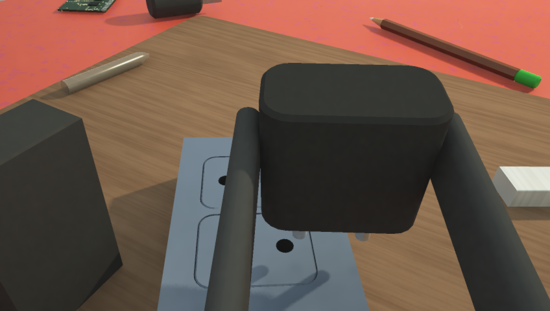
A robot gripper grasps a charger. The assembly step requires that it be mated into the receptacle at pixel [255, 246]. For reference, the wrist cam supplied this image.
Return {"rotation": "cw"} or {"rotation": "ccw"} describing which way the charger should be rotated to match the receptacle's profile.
{"rotation": "ccw"}
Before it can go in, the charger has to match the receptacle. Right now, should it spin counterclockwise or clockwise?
counterclockwise
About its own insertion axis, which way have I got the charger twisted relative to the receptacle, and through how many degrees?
Clockwise, through 6 degrees.
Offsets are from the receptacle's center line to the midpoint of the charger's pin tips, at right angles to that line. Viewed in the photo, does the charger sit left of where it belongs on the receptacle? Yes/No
No
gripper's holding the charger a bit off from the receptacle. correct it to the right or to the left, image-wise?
to the left
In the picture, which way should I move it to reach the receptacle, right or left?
left
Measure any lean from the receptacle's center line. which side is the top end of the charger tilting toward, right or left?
left
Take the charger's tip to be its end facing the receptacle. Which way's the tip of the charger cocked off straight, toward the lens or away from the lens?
Away
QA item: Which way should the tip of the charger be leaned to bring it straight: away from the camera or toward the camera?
The tip should be leaned 5° toward the camera.
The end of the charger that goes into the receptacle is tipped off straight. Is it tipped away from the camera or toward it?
away
